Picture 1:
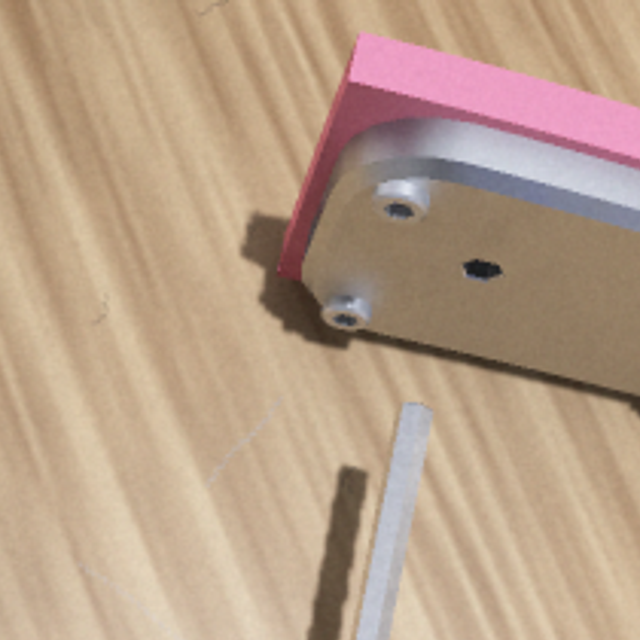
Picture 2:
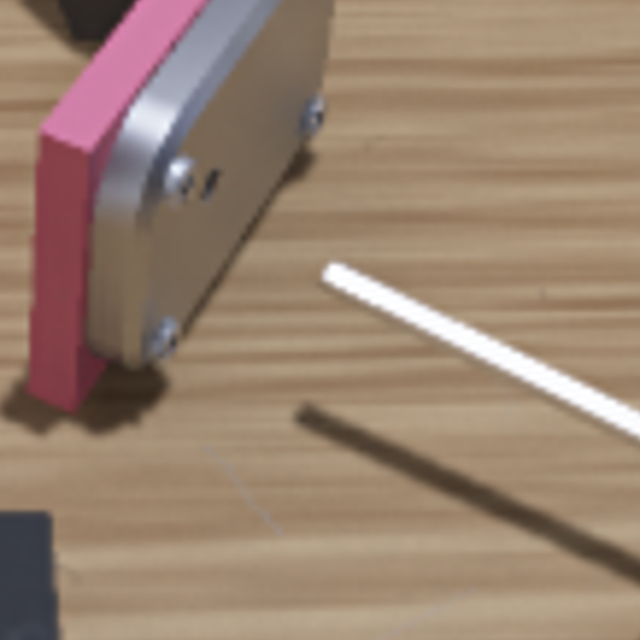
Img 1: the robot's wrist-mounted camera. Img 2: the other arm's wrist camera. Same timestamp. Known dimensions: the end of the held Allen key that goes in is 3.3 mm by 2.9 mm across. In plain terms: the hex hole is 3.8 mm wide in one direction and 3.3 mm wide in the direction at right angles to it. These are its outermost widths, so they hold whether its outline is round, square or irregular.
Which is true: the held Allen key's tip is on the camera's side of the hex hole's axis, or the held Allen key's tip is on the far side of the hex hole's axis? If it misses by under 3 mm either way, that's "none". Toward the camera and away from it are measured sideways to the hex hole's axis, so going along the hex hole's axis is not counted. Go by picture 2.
none
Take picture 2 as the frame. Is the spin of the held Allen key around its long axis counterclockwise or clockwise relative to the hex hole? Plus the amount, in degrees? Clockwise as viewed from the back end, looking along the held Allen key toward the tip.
Hard to tell from this view: somewhere between 2° counterclockwise and 32° counterclockwise. A closer look or another angle would help.
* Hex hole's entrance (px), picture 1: x=481, y=271
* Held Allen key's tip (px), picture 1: x=415, y=407
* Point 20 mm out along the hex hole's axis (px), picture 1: x=451, y=474
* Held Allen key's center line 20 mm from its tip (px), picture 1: x=371, y=628
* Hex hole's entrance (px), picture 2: x=211, y=183
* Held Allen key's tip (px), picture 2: x=327, y=275
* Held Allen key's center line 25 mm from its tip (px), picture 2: x=577, y=400
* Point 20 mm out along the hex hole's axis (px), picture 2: x=405, y=262
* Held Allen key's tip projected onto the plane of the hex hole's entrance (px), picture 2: x=193, y=220
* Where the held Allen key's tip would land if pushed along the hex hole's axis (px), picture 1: x=437, y=270
